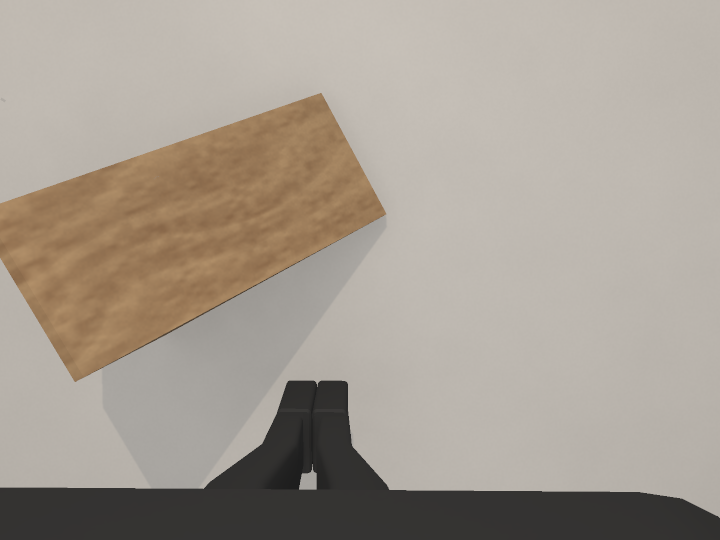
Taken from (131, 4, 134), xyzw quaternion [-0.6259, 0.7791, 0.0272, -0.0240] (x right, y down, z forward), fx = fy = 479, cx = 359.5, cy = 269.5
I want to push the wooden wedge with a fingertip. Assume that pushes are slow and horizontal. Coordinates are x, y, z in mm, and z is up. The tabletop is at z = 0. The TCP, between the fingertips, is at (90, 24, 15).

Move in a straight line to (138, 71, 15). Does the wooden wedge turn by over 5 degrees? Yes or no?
Yes

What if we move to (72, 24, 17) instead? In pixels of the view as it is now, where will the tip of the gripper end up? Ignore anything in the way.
(332, 479)

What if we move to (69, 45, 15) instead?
(257, 505)
